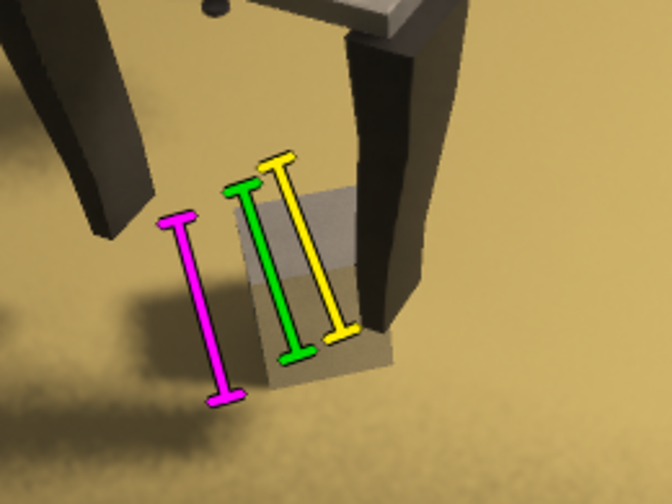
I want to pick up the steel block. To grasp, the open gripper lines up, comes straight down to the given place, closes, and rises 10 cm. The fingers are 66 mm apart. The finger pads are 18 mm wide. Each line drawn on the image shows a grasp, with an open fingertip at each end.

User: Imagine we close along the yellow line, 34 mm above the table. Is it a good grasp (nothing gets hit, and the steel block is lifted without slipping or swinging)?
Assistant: Yes
